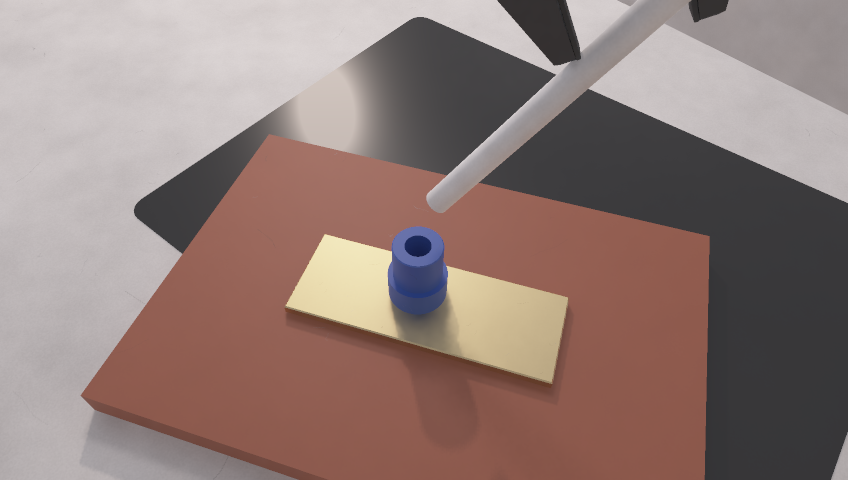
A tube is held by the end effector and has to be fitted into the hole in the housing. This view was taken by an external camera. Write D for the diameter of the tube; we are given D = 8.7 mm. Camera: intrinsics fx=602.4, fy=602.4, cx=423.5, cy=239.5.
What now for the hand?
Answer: Swing the tube's tail end 34° left and 3° farther from the camera, pivoting on its lower end. Move the tube 6 mm left and 7 mm closer to the camera. Then slide it straight in.

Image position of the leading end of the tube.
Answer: (436, 202)

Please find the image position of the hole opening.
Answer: (418, 245)

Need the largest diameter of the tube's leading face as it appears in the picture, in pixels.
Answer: 25

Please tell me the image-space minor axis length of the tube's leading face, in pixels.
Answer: 16

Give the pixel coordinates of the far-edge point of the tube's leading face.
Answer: (437, 192)

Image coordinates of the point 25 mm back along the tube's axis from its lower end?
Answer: (481, 162)

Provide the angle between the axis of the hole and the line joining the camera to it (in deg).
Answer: 38

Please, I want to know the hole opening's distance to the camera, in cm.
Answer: 21.8 cm

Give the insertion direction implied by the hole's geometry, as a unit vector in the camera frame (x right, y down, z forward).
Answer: [-0.01, 0.63, 0.78]

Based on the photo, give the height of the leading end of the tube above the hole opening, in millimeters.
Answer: 16

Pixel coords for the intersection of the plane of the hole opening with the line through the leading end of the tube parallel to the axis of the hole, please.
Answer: (435, 232)
